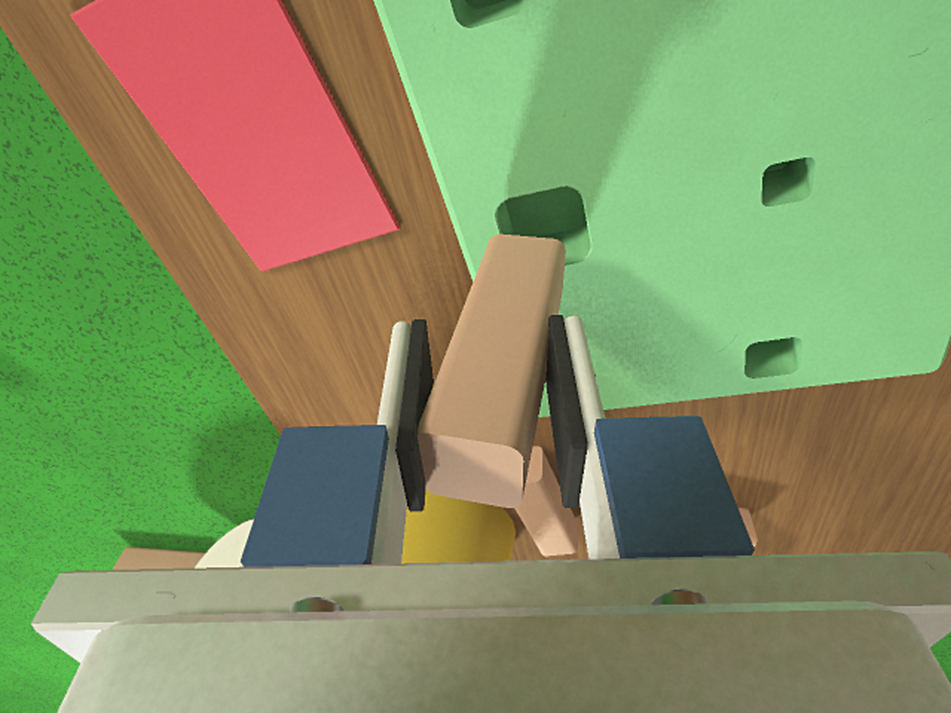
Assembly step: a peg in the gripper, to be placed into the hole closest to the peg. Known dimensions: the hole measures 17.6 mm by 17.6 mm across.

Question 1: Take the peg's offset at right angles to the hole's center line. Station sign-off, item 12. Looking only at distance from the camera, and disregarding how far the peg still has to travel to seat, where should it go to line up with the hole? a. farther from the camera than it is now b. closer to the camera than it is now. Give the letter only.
b
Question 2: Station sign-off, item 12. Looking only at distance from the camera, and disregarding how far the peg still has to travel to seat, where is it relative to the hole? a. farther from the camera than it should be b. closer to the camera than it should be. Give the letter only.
a
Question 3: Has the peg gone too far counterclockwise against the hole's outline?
No
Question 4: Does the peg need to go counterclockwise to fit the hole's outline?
Yes
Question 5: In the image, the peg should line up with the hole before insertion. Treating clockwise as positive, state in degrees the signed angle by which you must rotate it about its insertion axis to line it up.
-14°
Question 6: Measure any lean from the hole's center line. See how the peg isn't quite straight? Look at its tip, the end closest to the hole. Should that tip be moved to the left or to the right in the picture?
Left
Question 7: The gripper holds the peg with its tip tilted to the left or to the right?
The tip is tilted to the right.
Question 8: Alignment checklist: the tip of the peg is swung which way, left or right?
right
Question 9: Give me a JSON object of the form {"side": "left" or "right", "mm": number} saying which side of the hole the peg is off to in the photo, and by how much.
{"side": "left", "mm": 3}
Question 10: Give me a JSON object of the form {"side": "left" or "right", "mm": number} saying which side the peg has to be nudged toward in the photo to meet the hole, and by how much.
{"side": "right", "mm": 3}
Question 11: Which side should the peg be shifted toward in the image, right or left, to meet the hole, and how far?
Right, 3 mm
